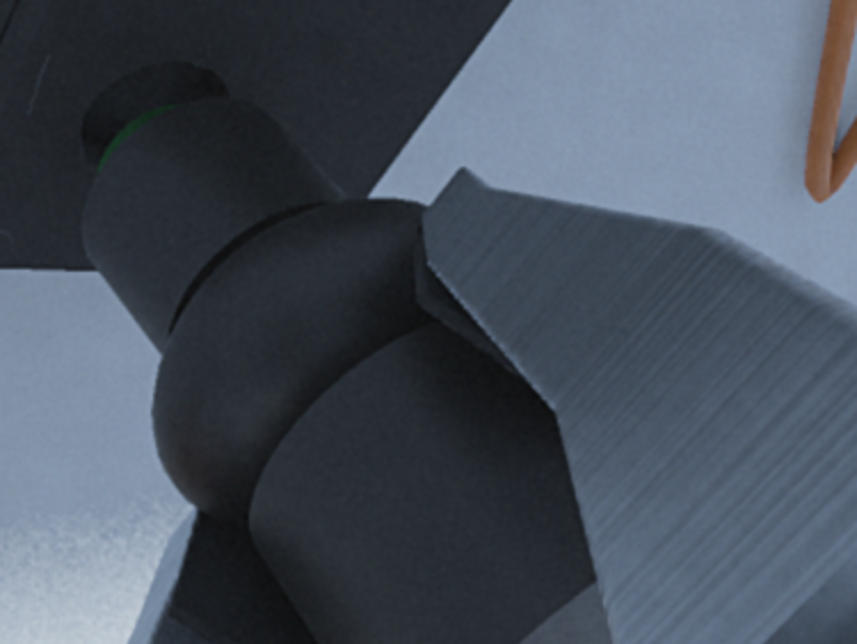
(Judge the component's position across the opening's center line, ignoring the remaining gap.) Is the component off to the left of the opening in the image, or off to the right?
It's off to the left.
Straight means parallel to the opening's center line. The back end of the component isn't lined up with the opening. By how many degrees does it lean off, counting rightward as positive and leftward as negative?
+10°
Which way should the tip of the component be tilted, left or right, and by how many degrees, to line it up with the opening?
Right, 10 degrees
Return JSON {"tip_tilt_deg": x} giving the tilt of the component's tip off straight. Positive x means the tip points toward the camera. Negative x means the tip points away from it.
{"tip_tilt_deg": -5}
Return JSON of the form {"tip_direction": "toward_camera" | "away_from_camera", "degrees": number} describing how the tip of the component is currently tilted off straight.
{"tip_direction": "away_from_camera", "degrees": 5}
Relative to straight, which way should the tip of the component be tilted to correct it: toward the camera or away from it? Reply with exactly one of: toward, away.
toward
